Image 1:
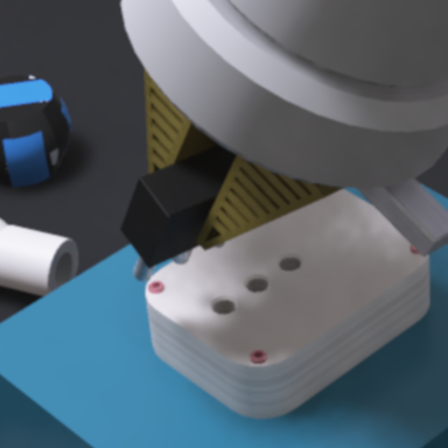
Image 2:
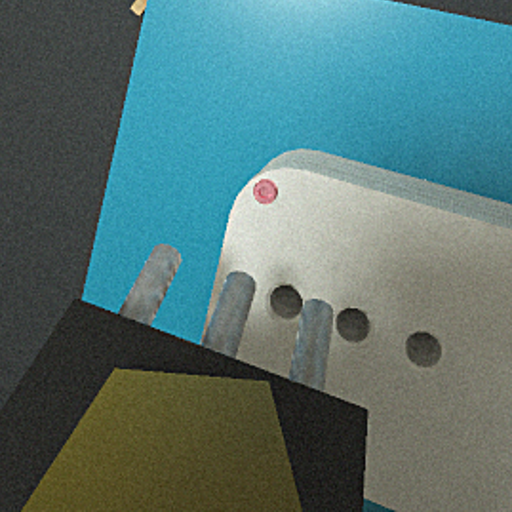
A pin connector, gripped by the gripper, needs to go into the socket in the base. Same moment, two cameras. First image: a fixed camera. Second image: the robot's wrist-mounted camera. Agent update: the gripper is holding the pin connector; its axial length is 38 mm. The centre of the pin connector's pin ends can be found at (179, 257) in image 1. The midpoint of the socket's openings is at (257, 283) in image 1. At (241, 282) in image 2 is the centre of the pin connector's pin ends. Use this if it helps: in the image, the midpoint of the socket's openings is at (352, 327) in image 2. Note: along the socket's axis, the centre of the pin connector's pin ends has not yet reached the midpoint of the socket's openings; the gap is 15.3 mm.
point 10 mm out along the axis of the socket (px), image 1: (254, 254)
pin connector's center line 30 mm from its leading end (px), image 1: (207, 189)
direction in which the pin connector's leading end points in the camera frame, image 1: [-0.27, 0.58, 0.77]
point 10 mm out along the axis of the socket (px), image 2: (348, 360)
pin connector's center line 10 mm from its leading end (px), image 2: (221, 343)
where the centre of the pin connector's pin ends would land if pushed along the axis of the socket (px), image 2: (263, 245)
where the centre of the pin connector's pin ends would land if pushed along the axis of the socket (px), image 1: (185, 301)
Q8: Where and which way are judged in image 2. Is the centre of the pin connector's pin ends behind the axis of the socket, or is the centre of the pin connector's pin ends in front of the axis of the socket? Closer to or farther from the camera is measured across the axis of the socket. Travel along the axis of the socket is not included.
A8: in front
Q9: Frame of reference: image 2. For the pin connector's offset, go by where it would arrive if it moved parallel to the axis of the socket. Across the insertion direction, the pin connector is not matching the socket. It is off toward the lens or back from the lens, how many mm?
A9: Toward the lens, 7 mm.
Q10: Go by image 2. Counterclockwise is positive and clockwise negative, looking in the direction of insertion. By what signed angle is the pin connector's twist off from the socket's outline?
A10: -5°
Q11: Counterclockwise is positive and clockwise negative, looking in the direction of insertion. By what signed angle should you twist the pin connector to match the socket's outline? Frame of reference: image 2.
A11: +5°
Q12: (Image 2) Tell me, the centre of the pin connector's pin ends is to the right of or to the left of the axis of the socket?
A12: left
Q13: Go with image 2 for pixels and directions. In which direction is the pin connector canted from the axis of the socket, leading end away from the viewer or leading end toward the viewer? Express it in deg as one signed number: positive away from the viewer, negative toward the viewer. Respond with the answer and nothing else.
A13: -24
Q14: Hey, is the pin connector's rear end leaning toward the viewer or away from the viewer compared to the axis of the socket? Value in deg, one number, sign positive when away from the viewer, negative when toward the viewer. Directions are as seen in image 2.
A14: 24
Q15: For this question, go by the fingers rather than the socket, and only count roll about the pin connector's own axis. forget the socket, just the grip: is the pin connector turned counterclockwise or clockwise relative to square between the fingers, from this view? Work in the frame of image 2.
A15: clockwise
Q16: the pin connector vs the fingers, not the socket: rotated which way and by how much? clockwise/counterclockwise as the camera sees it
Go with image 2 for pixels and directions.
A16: clockwise, 7°
